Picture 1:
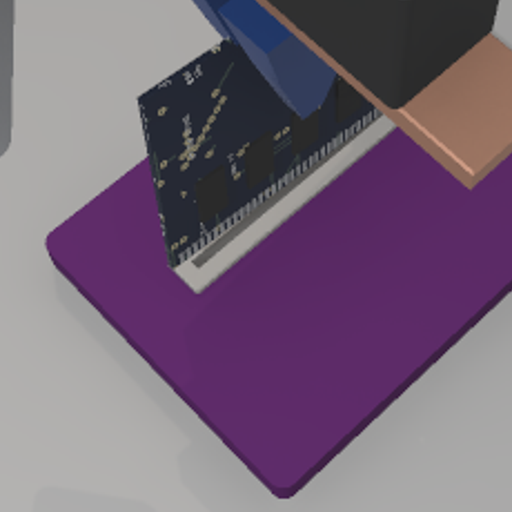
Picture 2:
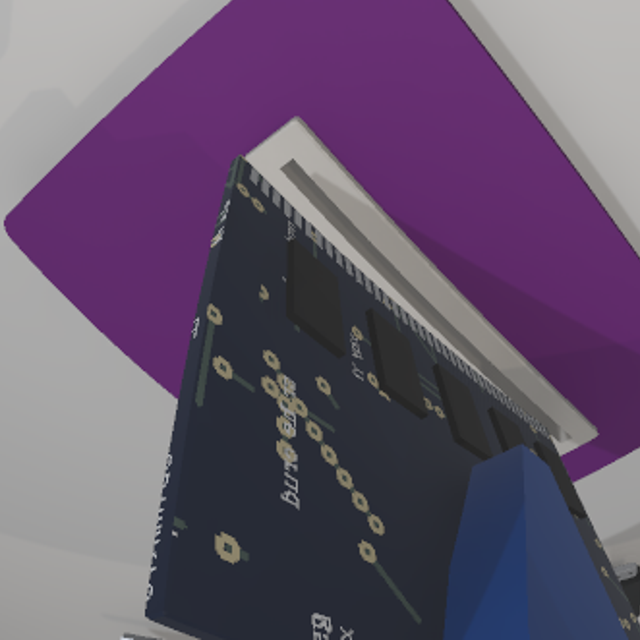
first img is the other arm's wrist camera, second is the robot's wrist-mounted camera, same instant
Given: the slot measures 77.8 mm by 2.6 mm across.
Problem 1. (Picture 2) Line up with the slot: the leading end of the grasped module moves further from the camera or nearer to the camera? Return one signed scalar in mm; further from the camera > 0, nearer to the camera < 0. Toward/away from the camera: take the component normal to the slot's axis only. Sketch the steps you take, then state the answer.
Picture 2: leading end at (420, 329), slot at (450, 333)
Picture 1: leading end at (295, 175), slot at (314, 165)
Let g be the gap along the axis, d the offset away from picture 2's camera, and s the offset to the right in picture 2
s ≈ -4.7 mm
In picture 2 it looks -1.1 mm out along the axis: 0.65 g + 0.76 d + 0.03 s = -1.1
In picture 1 it looks -4.7 mm across the axis (right is positive): 0.99 d - 0.17 s = -4.7
Solving: g = 5.0 mm, d = -5.6 mm
Answer: 5.6
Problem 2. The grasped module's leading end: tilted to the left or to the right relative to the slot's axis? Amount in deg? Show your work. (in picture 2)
Leading end at (420, 329)
20 mm back along its center line: (448, 427)
If it were straight, that would be at (423, 428)
The difference has a component of 24.8 px to the right
At about 8.11 px/mm, that's 24.8 / 8.11 = 3.1 mm
Its tail end leans asin(3.1 / 20) = 9° that way, so its leading end points to the left
Answer: 9° left
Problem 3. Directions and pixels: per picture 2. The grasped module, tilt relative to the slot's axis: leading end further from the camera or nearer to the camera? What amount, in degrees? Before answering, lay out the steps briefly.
If it were straight, the grasped module would be seen about 40° from end-on
It's seen about 42° from end-on
Its tail end leans 42 - 40 = 2° further from the camera, so its leading end points nearer to the camera
Answer: 2° nearer
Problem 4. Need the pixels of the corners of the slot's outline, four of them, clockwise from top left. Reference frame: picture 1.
(193, 259), (420, 71), (427, 78), (200, 266)
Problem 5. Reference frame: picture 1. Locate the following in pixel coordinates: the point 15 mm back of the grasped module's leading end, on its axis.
(293, 134)
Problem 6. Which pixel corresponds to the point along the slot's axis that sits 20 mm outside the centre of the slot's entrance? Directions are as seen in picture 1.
(314, 121)
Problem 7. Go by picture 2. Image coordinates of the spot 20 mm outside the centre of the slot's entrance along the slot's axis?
(460, 424)
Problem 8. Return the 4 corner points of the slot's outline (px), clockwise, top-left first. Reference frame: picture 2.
(282, 172), (296, 162), (570, 436), (559, 442)
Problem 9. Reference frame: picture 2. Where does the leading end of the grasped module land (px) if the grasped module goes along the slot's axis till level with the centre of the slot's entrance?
(419, 309)
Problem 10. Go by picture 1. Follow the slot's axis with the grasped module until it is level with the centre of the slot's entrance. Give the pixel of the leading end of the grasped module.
(295, 185)
